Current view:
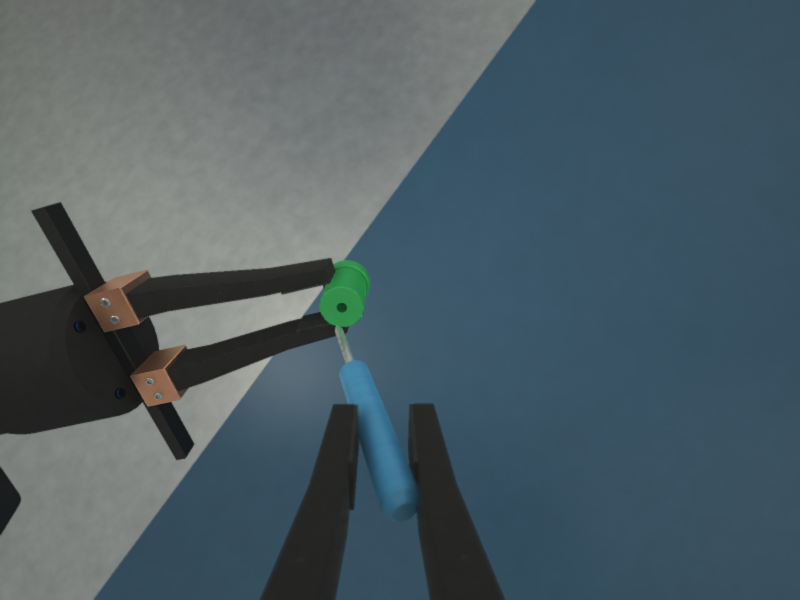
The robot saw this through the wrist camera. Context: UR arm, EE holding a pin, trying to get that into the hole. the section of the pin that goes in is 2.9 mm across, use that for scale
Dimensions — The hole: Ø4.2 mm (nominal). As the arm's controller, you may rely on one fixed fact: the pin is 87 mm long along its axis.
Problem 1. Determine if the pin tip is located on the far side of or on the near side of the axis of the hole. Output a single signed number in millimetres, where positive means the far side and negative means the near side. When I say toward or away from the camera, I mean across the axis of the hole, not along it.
+2.9

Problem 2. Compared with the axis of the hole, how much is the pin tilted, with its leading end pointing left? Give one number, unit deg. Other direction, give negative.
+14.6

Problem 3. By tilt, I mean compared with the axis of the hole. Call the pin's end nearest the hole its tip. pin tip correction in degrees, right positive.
14.6

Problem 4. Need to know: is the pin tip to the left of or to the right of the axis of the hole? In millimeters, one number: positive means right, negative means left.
-0.4
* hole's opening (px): (341, 307)
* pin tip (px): (336, 325)
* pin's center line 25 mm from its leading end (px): (349, 359)
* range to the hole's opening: 18.1 cm
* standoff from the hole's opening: 10.2 mm
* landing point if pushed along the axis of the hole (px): (339, 314)
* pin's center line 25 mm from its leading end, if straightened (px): (329, 359)
